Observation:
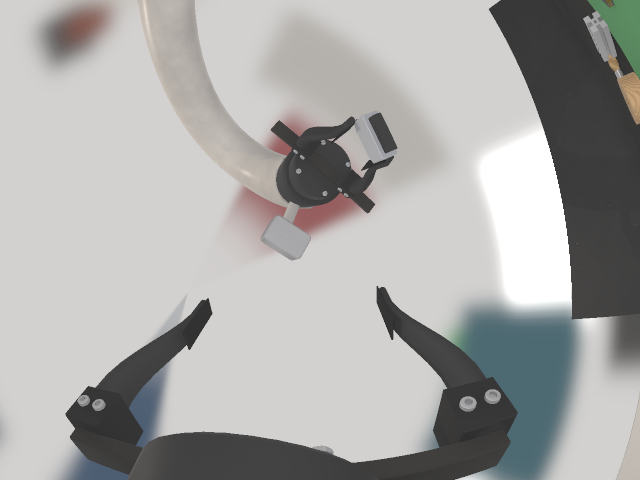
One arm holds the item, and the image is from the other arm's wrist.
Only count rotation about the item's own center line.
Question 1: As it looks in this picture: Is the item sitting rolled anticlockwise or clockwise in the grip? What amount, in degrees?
Clockwise, 24.5 degrees
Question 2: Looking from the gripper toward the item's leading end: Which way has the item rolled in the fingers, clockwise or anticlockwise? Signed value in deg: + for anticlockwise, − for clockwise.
24.5
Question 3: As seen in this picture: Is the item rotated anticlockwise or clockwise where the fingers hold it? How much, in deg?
Clockwise, 24.5 degrees
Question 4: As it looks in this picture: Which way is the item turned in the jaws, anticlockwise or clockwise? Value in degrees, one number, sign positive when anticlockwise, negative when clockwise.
-24.5
